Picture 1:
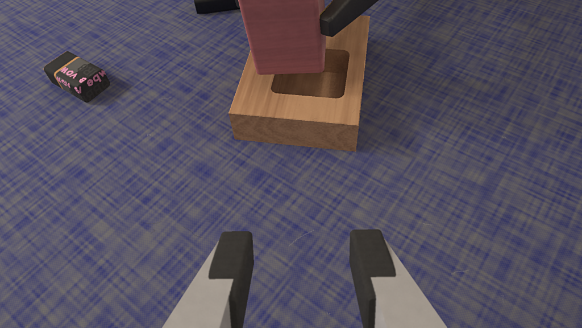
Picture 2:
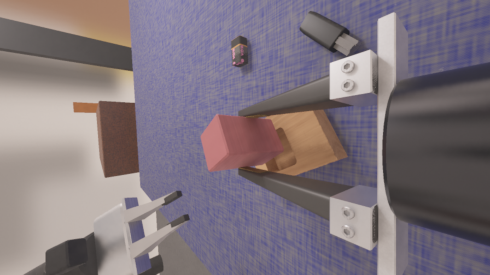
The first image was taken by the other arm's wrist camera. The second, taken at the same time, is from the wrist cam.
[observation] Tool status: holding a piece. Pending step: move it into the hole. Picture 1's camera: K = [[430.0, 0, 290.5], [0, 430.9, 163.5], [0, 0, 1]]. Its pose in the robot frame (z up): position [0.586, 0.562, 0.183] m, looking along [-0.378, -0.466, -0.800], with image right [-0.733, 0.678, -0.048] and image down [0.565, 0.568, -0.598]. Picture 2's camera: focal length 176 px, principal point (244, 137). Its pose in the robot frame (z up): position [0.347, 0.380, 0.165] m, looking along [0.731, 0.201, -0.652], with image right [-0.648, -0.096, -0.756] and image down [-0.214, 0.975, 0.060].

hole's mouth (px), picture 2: (275, 151)
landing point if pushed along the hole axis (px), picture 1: (293, 67)
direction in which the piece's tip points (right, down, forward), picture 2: [0.79, 0.00, 0.61]
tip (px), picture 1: (292, 52)
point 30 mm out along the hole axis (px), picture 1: (310, 24)

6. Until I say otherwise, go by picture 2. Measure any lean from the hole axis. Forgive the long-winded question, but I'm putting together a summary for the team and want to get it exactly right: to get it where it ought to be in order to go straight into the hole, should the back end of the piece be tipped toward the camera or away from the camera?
Toward

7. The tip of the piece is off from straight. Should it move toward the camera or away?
away
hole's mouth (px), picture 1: (311, 70)
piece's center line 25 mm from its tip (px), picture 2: (247, 143)
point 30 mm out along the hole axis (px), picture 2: (254, 155)
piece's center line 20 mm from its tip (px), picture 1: (287, 21)

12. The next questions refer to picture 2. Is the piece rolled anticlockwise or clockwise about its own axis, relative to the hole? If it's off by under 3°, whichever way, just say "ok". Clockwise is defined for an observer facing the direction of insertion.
anticlockwise

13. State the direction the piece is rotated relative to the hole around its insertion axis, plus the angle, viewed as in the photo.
counterclockwise, 4.5°
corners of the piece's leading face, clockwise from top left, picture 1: (266, 34), (324, 31), (321, 72), (258, 74)

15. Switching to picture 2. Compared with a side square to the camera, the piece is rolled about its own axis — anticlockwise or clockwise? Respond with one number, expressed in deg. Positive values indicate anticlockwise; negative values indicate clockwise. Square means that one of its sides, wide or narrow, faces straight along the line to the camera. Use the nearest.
27.2
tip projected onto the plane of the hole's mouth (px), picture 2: (273, 141)

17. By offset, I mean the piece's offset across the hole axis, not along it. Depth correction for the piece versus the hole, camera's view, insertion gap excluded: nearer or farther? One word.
nearer

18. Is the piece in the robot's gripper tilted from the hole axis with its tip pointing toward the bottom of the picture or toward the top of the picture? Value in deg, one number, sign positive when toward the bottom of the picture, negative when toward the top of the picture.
3.9

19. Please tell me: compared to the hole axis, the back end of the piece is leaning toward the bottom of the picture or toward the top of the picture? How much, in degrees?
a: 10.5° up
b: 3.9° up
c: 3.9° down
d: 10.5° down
b
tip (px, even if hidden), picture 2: (266, 142)

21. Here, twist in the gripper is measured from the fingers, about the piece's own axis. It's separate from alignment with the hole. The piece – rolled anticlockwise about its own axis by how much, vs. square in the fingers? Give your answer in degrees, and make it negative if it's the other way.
29.5
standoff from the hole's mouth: 10 mm
